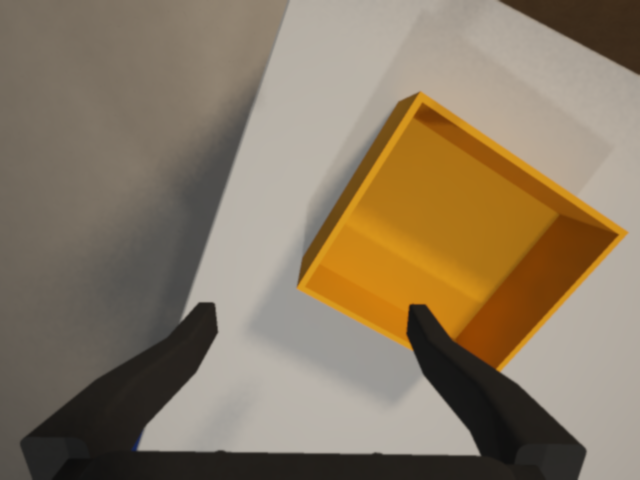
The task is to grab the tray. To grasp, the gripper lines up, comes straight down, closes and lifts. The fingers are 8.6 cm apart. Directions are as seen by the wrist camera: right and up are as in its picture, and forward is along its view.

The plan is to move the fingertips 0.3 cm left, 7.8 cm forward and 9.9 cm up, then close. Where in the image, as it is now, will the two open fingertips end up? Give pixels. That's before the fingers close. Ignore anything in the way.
(247, 147) and (372, 148)

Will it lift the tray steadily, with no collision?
No

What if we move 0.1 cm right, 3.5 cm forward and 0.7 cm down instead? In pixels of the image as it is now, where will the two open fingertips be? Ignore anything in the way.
(237, 315) and (391, 316)

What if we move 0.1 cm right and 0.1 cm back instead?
(218, 318) and (409, 320)

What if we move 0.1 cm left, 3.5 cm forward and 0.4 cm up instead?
(235, 296) and (389, 297)

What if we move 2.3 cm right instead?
(266, 318) and (457, 320)
